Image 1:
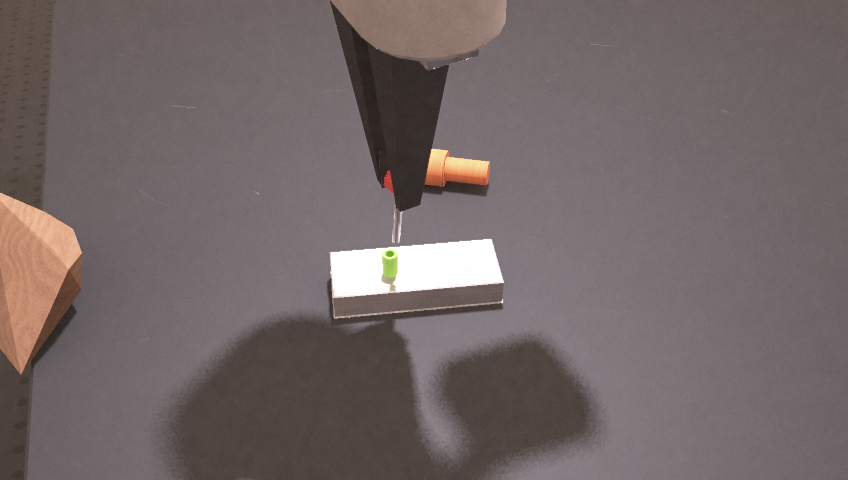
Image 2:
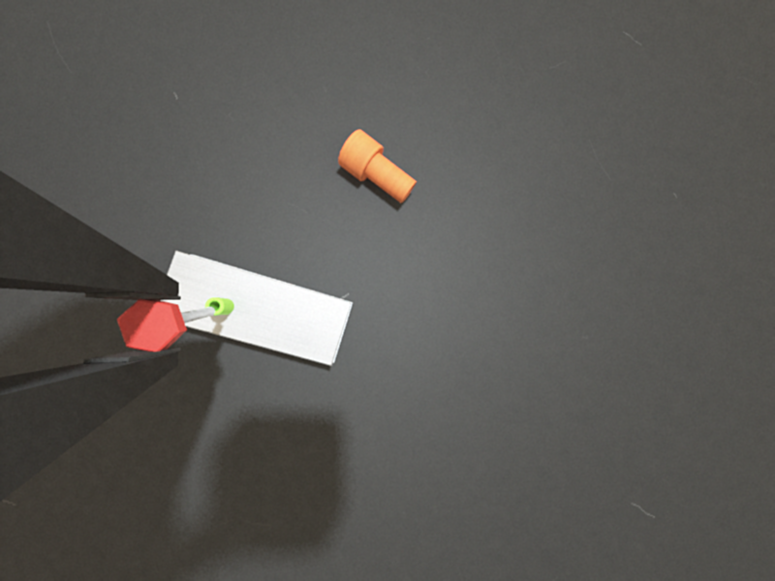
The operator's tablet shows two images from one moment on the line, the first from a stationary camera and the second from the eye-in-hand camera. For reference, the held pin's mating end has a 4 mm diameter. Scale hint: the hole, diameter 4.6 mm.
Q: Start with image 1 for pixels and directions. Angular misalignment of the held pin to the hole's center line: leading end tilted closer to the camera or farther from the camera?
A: farther

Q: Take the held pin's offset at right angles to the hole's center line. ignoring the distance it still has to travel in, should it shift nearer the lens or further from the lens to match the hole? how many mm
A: further from the lens, 1.4 mm

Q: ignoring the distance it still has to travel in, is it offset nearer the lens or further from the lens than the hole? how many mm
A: nearer the lens, 1.4 mm

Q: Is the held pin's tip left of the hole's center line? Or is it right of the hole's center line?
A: right

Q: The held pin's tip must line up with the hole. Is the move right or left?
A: left

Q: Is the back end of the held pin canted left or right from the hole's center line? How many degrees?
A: right, 4 degrees

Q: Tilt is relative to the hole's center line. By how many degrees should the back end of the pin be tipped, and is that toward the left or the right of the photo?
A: 4°, toward the left.
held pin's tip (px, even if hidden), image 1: (395, 241)
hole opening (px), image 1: (389, 253)
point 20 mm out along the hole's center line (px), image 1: (389, 224)
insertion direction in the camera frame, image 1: [-0.01, 0.73, 0.68]
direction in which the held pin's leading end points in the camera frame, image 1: [-0.08, 0.68, 0.73]
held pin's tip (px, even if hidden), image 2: (210, 311)
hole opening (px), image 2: (214, 306)
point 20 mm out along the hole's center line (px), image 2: (192, 305)
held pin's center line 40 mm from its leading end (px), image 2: (157, 323)
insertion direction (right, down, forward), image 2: [-0.15, 0.06, 0.99]
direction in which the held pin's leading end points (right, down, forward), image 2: [-0.18, -0.03, 0.98]
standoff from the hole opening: 9.5 mm
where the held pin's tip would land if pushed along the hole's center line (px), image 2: (219, 311)
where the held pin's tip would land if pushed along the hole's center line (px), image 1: (395, 255)
